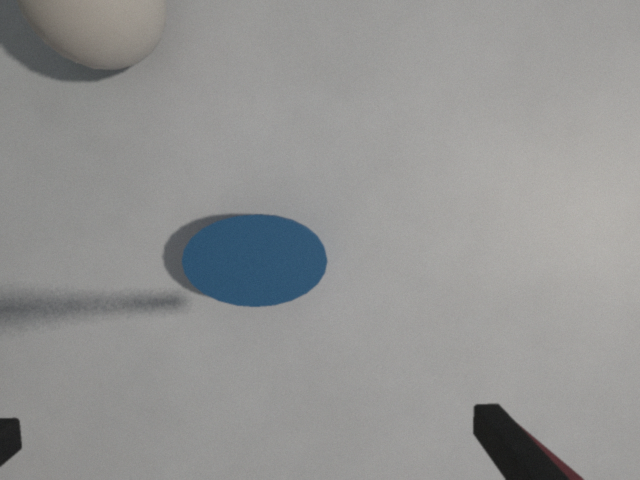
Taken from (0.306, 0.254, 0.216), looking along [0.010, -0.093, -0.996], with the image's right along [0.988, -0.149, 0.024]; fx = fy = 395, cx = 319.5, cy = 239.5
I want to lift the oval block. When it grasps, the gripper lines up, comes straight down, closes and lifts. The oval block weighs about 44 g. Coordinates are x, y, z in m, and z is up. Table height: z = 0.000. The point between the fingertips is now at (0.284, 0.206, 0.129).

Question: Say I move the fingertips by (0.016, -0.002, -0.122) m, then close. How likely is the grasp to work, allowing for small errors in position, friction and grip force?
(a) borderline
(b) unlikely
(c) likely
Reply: b

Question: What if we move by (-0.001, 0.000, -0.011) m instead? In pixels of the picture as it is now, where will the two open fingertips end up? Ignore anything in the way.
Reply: (52, 407) and (451, 395)

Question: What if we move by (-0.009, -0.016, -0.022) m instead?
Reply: (60, 444) and (418, 433)

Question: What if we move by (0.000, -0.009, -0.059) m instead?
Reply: (141, 366) and (412, 358)
